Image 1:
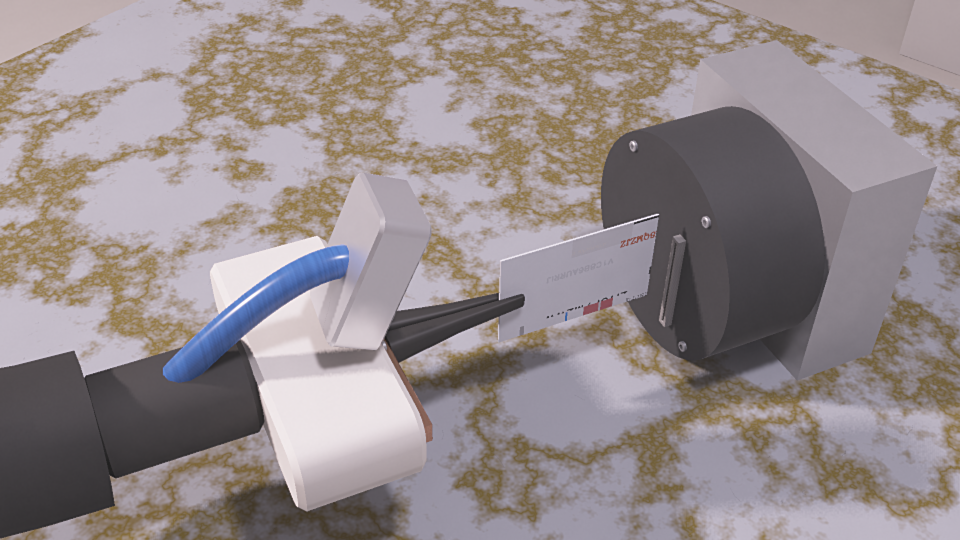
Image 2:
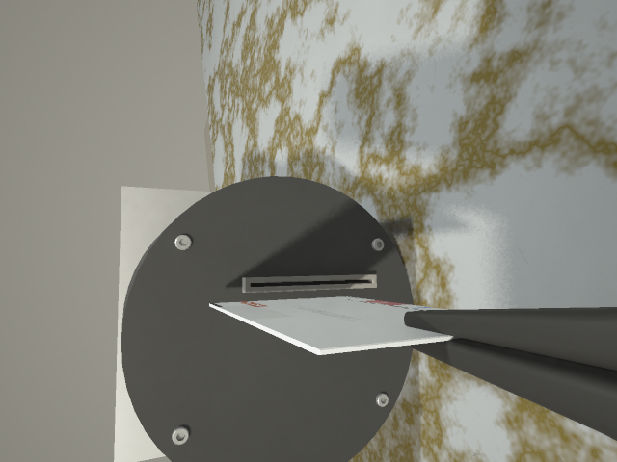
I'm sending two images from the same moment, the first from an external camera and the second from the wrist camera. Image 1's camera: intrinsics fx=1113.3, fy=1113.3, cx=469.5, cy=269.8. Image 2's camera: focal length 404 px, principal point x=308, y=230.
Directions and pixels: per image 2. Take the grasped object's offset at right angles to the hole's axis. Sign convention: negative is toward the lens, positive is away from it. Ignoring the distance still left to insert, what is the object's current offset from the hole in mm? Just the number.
-16
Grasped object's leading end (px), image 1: x=652, y=255
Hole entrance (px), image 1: x=668, y=283
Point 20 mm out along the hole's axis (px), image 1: x=634, y=294
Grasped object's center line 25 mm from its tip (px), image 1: x=609, y=268
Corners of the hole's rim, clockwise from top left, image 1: x=674, y=243, x=675, y=245, x=663, y=320, x=661, y=319
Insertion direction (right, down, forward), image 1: [0.91, -0.27, 0.31]
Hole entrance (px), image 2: x=315, y=283
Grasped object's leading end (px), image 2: x=283, y=300
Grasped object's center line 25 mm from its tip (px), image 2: x=311, y=306
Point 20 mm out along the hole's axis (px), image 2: x=339, y=284
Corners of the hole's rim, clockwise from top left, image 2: x=252, y=283, x=370, y=279, x=370, y=282, x=252, y=287
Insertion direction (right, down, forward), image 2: [-0.41, 0.08, 0.91]
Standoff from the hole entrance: 8 mm
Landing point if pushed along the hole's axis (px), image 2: x=275, y=299
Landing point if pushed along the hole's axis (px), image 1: x=666, y=251
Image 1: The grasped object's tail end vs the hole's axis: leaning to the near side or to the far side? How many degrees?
0°
